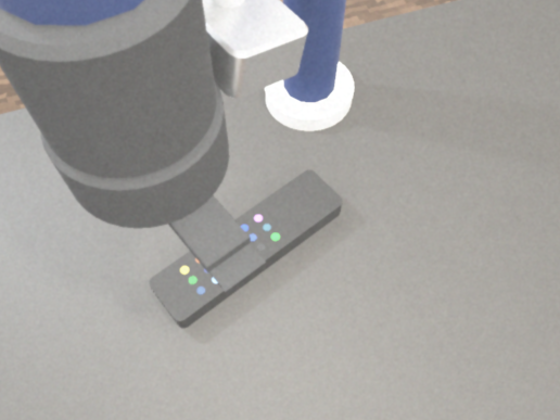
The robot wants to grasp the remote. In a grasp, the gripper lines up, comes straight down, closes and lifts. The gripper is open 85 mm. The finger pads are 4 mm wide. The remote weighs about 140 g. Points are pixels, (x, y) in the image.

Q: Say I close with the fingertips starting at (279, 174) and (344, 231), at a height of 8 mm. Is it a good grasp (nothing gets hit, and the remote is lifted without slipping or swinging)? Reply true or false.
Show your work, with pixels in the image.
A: Way in: clear.
The fingers overlap it by 11 mm from their tips.
Width at the pads: 48 mm
Once gripped, the pads press on it head-on.
Weight: about 140 g
Center of mass: (249, 245), 73 mm horizontally from the middle of where it's gripped
The pads can hold that.
Answer: true
